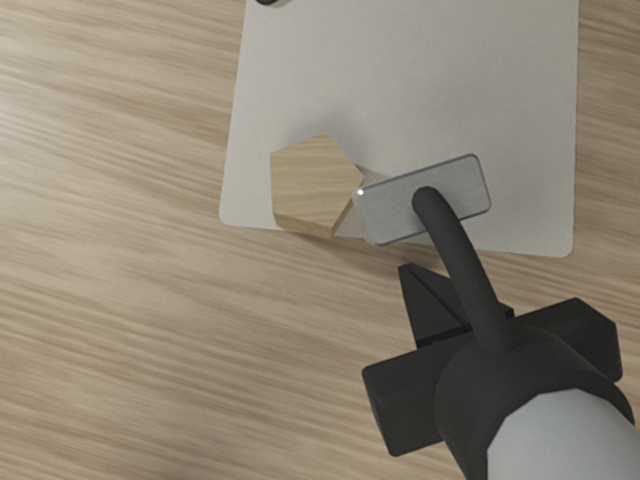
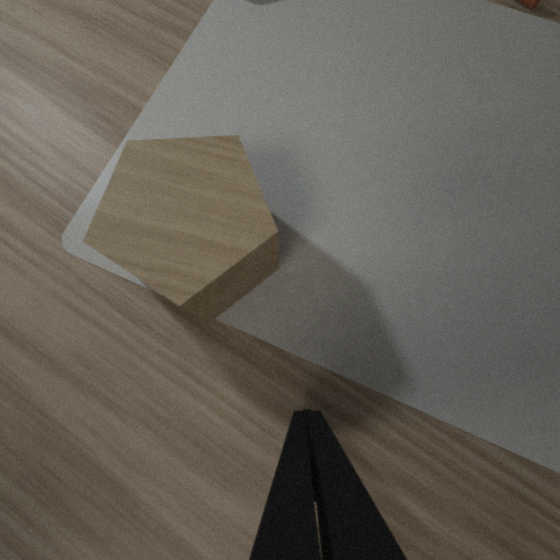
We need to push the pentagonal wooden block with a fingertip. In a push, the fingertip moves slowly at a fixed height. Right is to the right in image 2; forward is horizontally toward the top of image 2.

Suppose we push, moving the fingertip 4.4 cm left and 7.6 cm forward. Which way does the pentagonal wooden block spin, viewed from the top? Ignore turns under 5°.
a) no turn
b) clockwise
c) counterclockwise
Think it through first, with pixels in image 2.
The push goes from (306, 424) to (203, 240).
In image 2, it goes mostly up.
The center of mass is at (196, 232). Projected to the push's height, it's at (205, 246).
The push's line passes through the center of mass.
Pushing up, through the center of mass, slides it with almost no turn.
Answer: a
